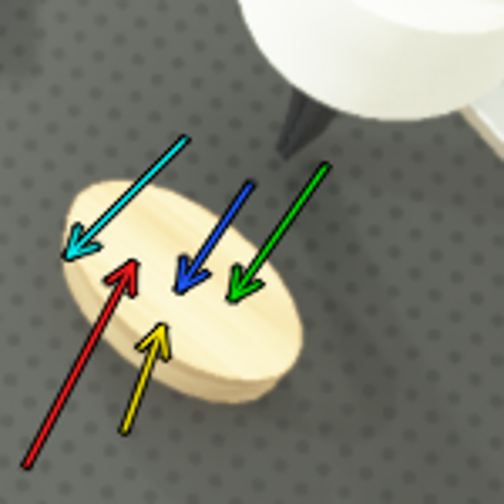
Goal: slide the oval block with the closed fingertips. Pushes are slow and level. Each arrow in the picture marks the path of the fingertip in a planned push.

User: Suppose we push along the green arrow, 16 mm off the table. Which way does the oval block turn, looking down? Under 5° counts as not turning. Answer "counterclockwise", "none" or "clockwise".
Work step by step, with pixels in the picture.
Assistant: The push goes from [325, 166] to [232, 298].
In the picture, it goes mostly down.
The center of mass is at [176, 294].
The push's line passes right of the center of mass.
Pushing down, right of the center of mass, turns it clockwise.
Answer: clockwise
